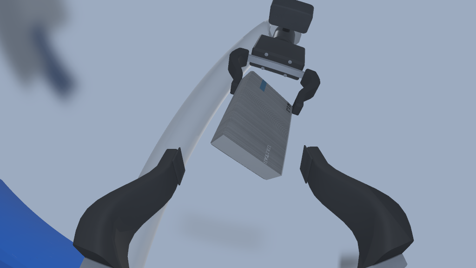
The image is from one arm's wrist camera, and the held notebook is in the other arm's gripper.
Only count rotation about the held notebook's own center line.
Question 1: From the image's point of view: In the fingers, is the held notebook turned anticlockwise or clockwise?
clockwise
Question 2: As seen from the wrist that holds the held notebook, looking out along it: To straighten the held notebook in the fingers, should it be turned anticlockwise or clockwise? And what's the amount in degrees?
clockwise, 30°
